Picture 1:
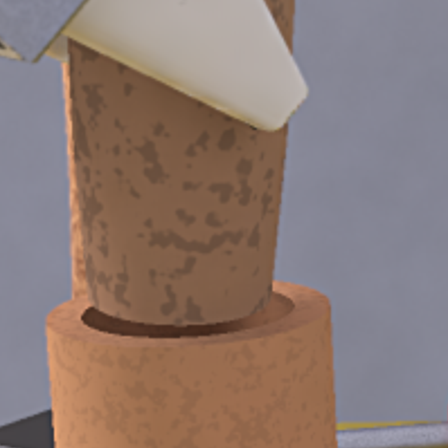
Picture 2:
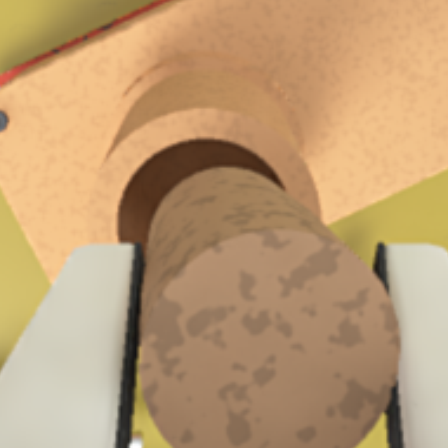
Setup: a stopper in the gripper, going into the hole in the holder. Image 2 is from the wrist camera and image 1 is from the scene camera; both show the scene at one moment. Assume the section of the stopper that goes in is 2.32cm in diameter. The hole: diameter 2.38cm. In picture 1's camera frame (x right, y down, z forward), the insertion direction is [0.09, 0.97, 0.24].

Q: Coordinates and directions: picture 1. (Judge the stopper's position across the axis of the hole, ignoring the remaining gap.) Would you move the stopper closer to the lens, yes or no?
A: No
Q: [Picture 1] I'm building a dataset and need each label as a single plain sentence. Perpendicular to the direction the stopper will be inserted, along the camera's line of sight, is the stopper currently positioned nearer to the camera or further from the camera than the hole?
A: It is positioned nearer to the camera.
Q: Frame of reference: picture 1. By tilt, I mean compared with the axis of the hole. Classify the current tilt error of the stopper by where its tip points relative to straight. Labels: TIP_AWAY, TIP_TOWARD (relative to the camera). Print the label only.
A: TIP_AWAY
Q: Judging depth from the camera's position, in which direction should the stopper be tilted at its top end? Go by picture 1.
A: Away from the camera's position
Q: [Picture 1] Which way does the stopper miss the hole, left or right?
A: left
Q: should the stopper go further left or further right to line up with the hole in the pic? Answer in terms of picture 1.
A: further right
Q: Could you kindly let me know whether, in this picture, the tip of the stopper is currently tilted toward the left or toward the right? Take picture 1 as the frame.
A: The tip is tilted toward the left.
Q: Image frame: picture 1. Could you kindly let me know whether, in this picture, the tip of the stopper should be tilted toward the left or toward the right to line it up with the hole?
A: The tip should be tilted toward the right.
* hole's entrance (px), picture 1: [187, 310]
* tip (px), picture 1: [179, 295]
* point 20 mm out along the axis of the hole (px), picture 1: [176, 135]
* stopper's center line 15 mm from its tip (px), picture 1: [179, 165]
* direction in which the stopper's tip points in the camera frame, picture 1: [0.03, 0.95, 0.32]
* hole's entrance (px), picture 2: [205, 224]
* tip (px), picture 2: [225, 242]
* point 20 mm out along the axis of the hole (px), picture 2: [204, 278]
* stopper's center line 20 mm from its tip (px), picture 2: [247, 295]
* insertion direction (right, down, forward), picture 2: [-0.06, -0.14, 0.99]
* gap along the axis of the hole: 2.5 mm
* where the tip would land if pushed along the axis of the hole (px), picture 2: [224, 236]
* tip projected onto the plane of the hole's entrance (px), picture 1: [180, 317]
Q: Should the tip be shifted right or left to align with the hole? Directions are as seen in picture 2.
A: left
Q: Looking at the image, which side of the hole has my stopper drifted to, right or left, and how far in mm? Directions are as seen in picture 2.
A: Right, 2.6 mm
